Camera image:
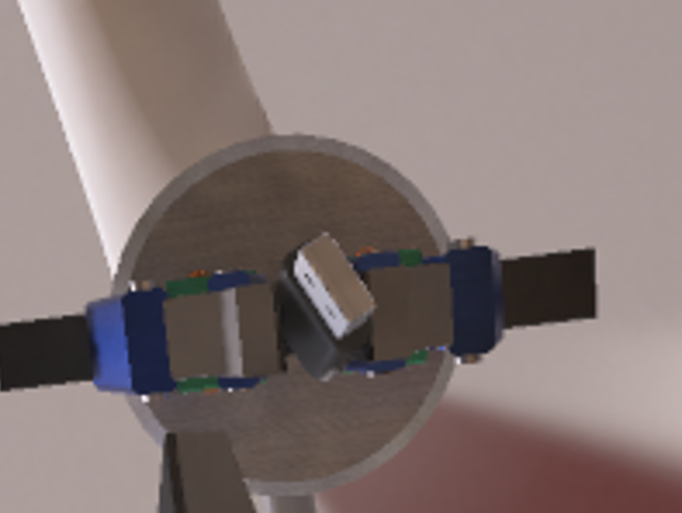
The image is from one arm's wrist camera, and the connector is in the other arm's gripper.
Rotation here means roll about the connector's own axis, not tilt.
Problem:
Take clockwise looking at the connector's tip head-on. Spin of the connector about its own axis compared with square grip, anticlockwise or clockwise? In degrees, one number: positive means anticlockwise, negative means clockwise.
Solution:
27
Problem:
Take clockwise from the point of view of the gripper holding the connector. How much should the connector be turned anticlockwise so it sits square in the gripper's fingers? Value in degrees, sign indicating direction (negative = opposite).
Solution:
27
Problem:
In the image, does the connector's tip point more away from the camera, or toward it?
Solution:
toward
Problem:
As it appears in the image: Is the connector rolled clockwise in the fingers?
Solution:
no
